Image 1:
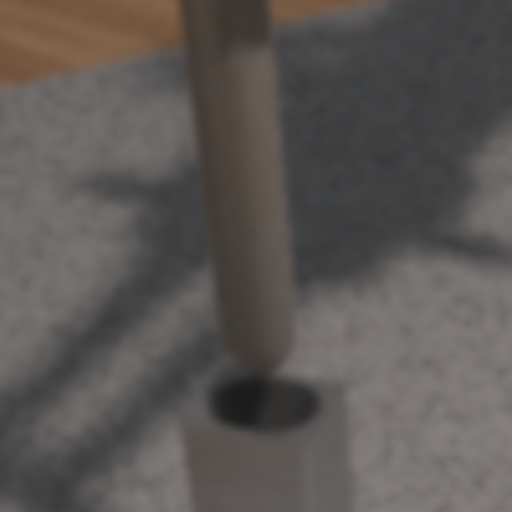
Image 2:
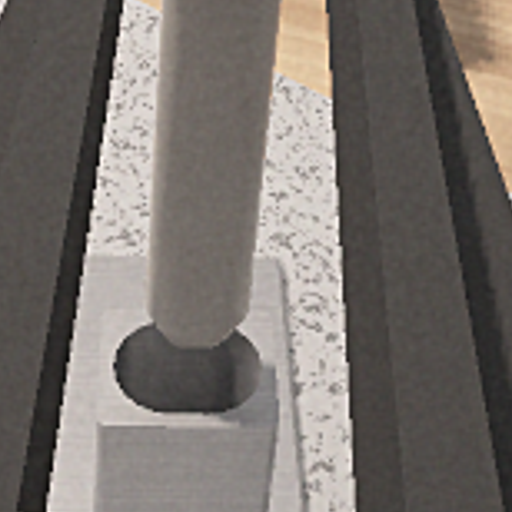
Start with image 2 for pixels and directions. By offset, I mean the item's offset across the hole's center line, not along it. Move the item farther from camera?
Yes
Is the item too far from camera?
No
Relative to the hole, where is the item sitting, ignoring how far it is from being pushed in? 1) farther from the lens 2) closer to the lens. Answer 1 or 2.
2
